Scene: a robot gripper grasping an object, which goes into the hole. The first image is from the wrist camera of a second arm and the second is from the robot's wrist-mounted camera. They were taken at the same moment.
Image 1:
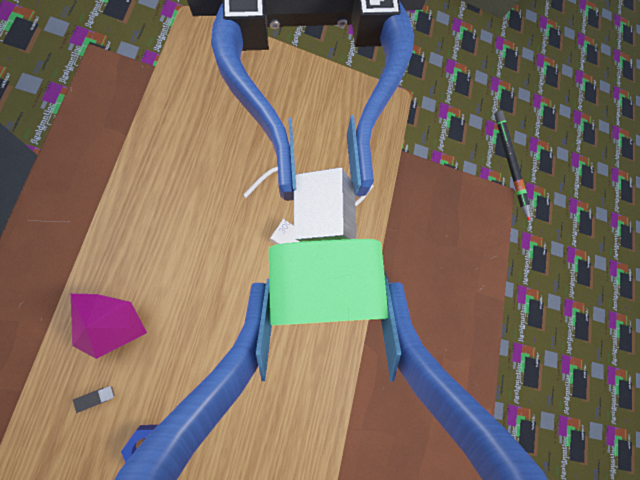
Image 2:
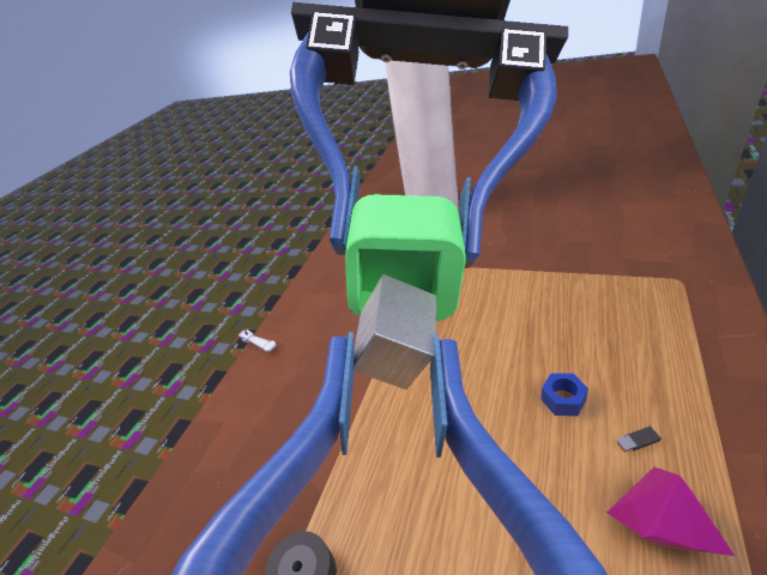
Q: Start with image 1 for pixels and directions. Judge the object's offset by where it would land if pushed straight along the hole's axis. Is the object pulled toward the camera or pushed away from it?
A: pushed
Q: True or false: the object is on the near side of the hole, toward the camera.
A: False
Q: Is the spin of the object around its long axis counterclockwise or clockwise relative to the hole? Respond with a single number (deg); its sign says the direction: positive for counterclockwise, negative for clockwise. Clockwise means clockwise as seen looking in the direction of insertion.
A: -23.0
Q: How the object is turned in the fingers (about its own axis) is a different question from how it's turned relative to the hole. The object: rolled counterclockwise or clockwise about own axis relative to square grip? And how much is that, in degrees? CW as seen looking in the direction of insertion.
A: 23.0° clockwise
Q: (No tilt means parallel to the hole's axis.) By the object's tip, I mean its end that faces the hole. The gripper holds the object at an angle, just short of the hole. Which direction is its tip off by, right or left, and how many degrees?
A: Left, 3.2 degrees
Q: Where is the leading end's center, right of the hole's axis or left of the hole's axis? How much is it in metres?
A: 0.0006 m left
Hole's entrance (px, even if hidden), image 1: (328,250)
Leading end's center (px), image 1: (326,242)
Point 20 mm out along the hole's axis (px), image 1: (325,198)
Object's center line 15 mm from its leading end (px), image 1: (326,205)
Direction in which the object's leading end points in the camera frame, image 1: [0.01, 0.98, -0.22]
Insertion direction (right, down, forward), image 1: [0.06, 0.97, -0.22]
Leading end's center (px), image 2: (397,303)
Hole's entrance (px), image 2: (397,282)
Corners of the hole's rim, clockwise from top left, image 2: (358,249), (440,252), (432,311), (360,308)
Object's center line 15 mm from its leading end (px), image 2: (394,336)
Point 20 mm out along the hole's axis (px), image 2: (396,325)
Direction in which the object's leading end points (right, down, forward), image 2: [0.09, -0.65, 0.75]
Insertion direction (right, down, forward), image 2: [0.04, -0.66, 0.75]
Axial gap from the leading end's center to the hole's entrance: 0.0042 m
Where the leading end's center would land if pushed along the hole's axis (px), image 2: (397,294)
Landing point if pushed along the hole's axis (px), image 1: (327,253)
